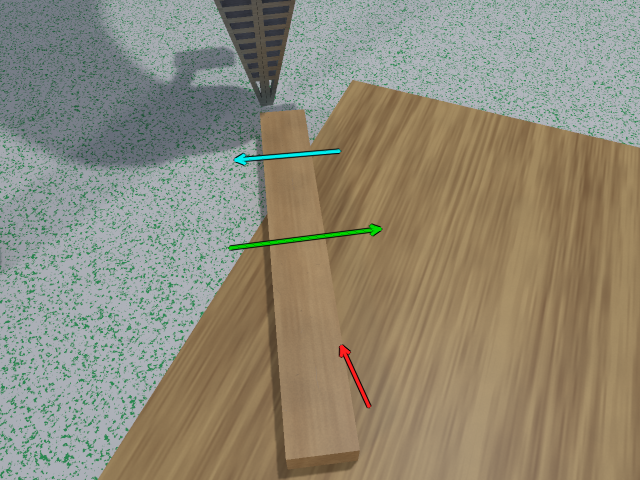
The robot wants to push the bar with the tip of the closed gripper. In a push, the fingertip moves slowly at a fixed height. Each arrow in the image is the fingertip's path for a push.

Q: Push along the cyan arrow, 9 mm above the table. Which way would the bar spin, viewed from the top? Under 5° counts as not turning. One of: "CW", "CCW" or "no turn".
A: CCW

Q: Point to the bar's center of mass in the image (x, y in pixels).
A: (297, 247)
